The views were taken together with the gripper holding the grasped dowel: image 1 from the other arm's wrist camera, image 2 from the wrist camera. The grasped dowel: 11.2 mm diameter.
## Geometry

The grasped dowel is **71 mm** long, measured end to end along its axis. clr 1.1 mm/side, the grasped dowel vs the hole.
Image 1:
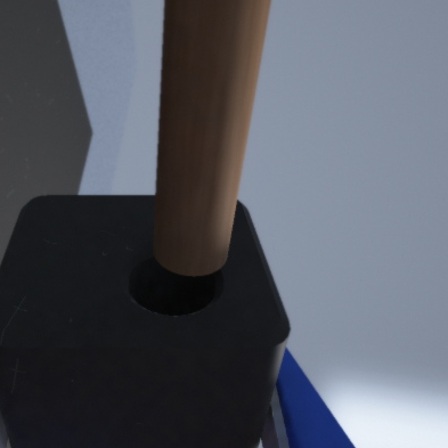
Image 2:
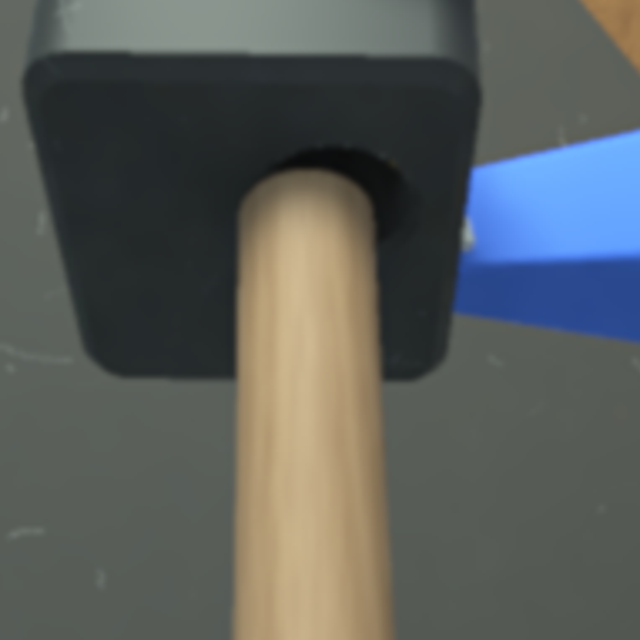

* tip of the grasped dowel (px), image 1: (189, 250)
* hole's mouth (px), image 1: (172, 278)
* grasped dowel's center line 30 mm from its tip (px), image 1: (212, 45)
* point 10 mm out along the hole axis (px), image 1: (175, 223)
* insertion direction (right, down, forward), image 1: [0.00, 0.83, 0.56]
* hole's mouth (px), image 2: (334, 210)
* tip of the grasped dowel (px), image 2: (306, 218)
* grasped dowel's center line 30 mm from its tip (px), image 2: (312, 527)
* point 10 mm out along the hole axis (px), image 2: (333, 300)
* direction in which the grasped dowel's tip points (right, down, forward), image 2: [-0.02, -0.85, 0.53]
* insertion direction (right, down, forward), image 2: [0.01, -0.85, 0.52]
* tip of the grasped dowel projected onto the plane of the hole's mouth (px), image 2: (307, 188)
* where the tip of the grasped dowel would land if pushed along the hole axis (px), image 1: (188, 267)

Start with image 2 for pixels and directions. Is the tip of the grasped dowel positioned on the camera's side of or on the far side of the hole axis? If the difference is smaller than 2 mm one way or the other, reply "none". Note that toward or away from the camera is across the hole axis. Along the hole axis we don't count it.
camera's side

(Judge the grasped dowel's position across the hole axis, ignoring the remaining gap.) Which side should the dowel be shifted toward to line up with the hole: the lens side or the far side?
the far side

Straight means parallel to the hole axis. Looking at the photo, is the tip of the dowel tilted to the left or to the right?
To the left.

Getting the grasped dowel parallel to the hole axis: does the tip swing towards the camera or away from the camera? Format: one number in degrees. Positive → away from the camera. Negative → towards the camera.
-1

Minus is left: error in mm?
-2.4 mm

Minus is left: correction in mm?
2.4 mm

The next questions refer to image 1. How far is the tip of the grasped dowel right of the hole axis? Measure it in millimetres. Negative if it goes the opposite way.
2.4

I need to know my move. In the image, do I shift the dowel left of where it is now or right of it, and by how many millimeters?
Left of it, 2.4 mm
